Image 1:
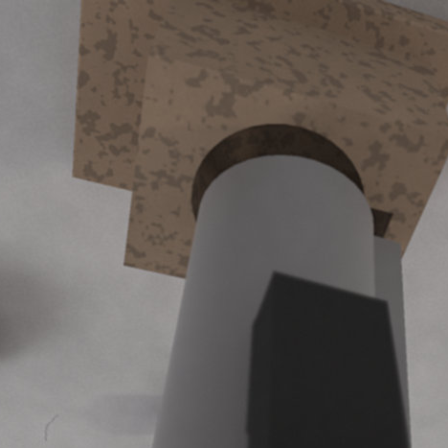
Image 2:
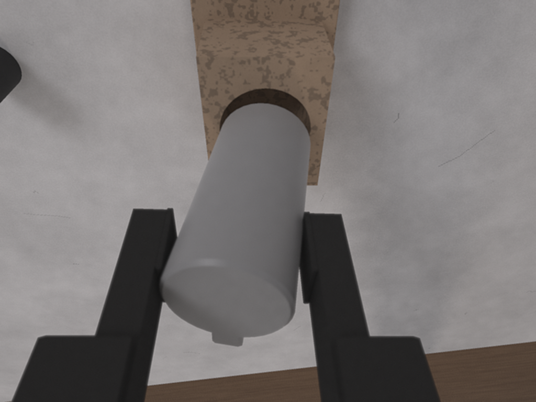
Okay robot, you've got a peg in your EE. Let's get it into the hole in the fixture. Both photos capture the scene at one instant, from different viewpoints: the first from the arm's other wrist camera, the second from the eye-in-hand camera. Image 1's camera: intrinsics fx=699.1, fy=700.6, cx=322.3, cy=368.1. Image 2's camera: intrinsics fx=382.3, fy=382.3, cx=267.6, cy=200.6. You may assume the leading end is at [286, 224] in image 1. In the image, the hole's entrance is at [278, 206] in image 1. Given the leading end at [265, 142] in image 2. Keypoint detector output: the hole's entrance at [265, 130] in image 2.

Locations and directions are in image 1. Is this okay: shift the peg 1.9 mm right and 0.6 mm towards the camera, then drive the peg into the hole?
Not yet. That move goes the wrong way. Tilt the peg's tail end 9.4° towards the camera, pivoting on its leading end. Twist it 3.3° counterclockwise, as seen from its tail end. Shift the peg 1.9 mm left and 0.6 mm towards the camera. Then guide it straight in.
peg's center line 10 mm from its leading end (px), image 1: [283, 257]
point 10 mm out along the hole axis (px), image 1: [277, 231]
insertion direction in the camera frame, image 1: [-0.02, -0.70, 0.71]
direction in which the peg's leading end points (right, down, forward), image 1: [0.03, -0.81, 0.59]
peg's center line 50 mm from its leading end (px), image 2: [243, 231]
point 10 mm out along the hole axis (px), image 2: [265, 144]
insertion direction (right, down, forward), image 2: [-0.03, -0.69, 0.72]
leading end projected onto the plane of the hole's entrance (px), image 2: [264, 134]
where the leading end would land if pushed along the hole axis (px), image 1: [287, 209]
